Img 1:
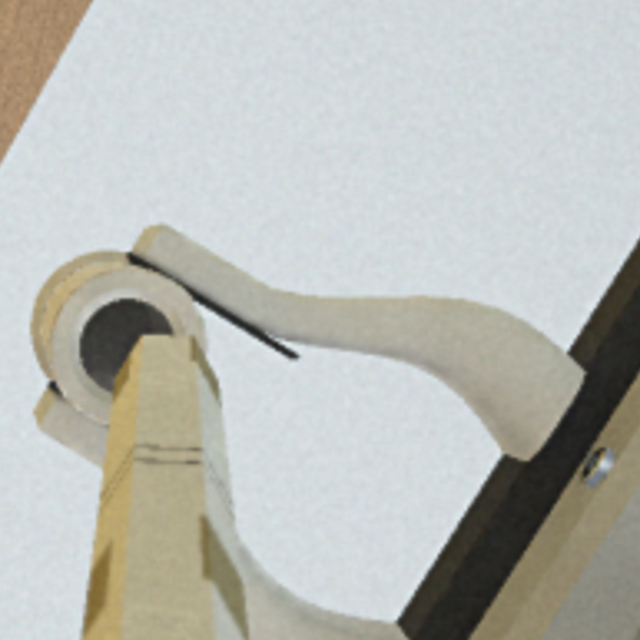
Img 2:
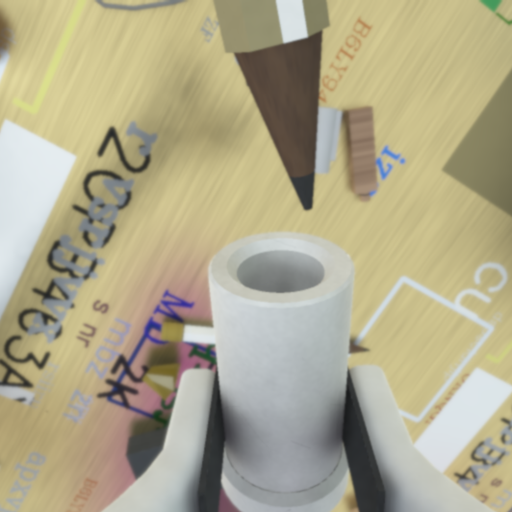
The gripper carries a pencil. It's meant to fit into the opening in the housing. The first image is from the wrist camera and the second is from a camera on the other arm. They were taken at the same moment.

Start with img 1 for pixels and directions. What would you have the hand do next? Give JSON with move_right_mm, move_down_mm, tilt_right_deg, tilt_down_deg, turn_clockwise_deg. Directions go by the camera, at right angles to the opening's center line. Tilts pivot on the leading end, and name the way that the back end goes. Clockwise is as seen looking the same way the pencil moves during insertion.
{"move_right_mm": -3.7, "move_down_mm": 1.6, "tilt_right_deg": 6, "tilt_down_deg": -9, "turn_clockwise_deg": 0}
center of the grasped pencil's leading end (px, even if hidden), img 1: (167, 339)
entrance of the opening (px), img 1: (128, 348)
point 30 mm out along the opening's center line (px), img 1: (151, 370)
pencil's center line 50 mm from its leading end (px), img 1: (166, 472)
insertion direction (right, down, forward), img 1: [-0.03, -0.09, 1.00]
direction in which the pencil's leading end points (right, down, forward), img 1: [0.07, -0.25, 0.97]
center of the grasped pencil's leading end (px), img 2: (308, 208)
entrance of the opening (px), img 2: (280, 262)
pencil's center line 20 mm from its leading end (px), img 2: (273, 22)
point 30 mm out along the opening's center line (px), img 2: (276, 0)
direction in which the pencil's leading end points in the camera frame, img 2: [0.23, 0.85, 0.47]
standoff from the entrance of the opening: 8.6 mm
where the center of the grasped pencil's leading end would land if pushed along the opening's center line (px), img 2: (307, 271)
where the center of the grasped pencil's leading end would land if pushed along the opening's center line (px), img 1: (160, 334)

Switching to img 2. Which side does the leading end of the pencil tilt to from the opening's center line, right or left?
right

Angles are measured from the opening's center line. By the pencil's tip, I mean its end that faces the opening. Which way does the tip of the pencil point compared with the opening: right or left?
Right
